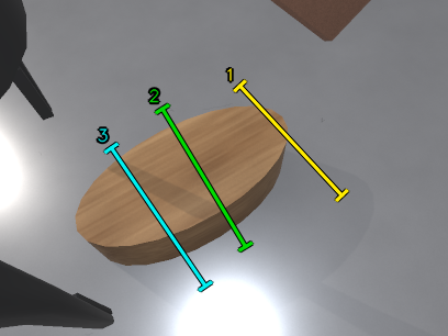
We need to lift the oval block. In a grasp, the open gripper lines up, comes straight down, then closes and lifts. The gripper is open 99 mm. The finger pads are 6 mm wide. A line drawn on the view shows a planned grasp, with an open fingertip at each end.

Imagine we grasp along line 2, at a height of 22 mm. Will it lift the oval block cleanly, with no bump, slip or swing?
Yes
